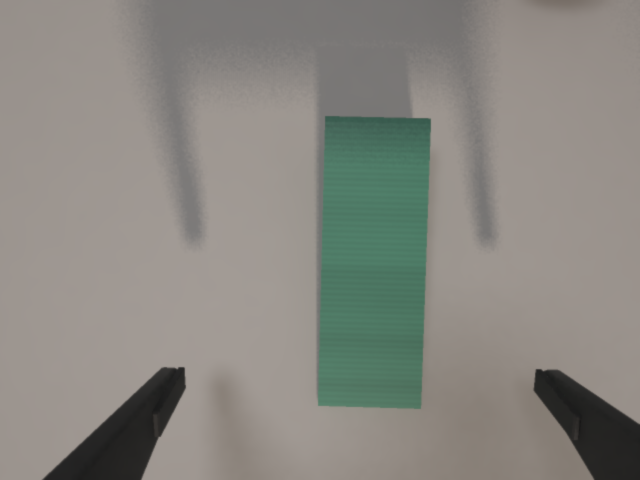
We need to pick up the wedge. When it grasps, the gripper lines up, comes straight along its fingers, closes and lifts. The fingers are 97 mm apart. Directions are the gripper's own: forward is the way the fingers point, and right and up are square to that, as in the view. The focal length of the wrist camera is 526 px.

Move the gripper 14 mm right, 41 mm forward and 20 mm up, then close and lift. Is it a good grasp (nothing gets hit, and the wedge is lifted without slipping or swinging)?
Yes.
